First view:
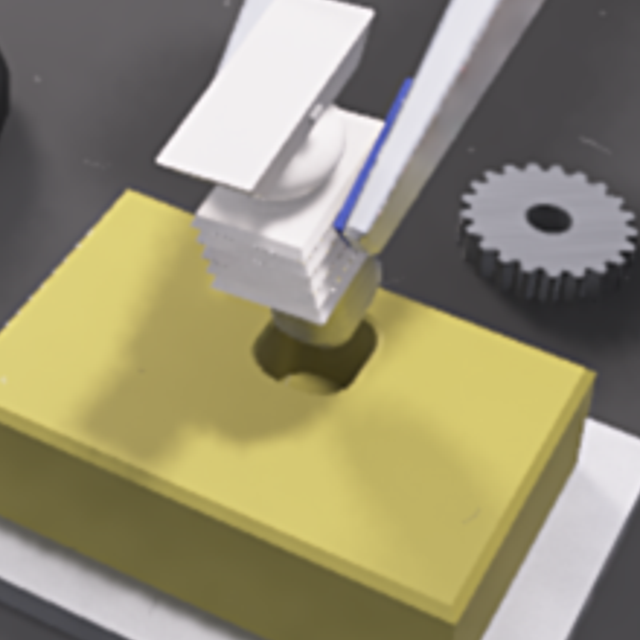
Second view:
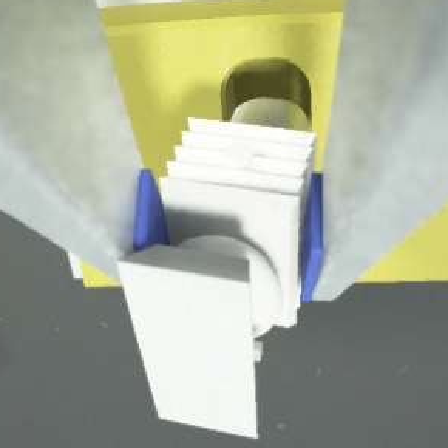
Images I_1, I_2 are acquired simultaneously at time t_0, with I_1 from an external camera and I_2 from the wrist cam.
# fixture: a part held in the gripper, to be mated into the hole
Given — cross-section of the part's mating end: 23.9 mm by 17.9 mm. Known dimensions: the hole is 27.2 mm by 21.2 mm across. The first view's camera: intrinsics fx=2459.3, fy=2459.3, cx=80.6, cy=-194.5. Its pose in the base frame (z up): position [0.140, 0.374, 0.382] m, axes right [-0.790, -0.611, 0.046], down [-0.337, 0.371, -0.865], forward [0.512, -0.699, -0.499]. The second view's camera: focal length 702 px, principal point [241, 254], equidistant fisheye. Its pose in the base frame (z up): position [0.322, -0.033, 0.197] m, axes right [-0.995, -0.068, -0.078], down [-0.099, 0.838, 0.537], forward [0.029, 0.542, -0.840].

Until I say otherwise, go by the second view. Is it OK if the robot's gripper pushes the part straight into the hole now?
No. Tilt the part's tail end 8° to the right and 16° nearer to the camera, pivoting on its tip. Turn it 5° anticlockwise, as seen from its tail end. Move the part 2.0 mm to the left. Then slide it straight in.
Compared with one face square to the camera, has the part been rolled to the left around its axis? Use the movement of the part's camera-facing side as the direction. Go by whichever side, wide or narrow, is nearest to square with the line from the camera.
yes
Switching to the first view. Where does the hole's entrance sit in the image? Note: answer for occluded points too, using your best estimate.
[318, 343]
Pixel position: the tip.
[331, 307]
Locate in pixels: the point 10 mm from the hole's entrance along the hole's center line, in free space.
[322, 306]
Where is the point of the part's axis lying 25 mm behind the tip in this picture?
[307, 226]
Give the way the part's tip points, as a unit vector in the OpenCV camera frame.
[0.25, 0.77, 0.59]
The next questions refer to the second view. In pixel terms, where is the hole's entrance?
[268, 114]
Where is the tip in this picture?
[275, 132]
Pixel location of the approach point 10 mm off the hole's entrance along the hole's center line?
[267, 129]
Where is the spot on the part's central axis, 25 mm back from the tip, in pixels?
[250, 205]
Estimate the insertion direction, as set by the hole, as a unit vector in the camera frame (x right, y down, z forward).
[0.08, -0.54, 0.84]
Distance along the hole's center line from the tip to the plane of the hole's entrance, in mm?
11.1 mm
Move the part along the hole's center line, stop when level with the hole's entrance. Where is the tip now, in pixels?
[276, 115]
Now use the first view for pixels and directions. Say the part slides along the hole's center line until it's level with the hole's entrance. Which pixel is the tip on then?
[325, 348]
